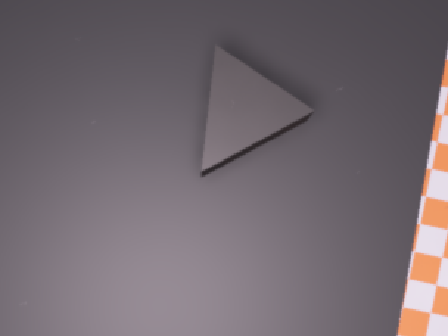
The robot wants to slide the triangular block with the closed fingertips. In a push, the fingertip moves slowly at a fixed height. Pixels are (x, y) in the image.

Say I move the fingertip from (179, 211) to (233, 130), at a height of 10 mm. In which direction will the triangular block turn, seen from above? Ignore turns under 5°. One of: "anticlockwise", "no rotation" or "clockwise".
no rotation
